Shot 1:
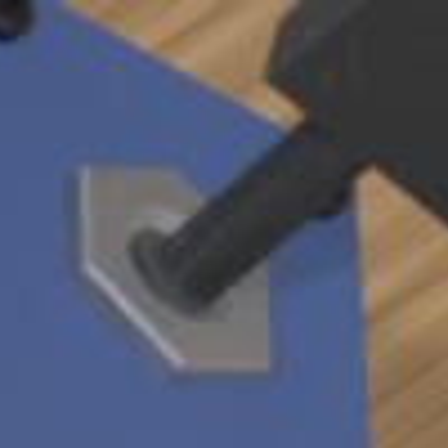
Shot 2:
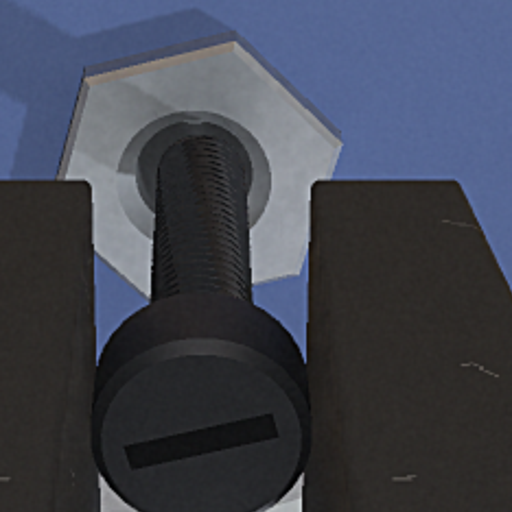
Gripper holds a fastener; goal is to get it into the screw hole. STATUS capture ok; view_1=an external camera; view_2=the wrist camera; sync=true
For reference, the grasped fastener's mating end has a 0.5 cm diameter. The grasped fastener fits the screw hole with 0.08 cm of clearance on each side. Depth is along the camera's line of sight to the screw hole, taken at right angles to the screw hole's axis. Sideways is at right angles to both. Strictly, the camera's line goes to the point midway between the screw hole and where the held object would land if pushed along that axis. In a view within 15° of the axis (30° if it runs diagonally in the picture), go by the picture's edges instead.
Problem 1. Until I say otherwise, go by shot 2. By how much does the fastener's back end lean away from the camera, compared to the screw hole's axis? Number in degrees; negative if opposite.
0
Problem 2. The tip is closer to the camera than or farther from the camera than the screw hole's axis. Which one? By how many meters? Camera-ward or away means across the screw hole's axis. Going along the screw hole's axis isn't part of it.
Closer, 0.0006 m
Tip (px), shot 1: (187, 272)
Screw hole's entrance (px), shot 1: (180, 264)
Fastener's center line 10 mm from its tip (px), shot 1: (292, 181)
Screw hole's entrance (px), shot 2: (193, 182)
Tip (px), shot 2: (201, 174)
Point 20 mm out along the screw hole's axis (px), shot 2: (192, 359)
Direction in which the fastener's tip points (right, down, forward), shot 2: [0.00, -0.45, 0.89]
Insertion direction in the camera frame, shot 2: [0.00, -0.45, 0.89]
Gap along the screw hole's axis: 0.0001 m
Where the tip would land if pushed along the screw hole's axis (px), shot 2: (201, 172)
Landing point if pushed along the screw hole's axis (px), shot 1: (186, 273)
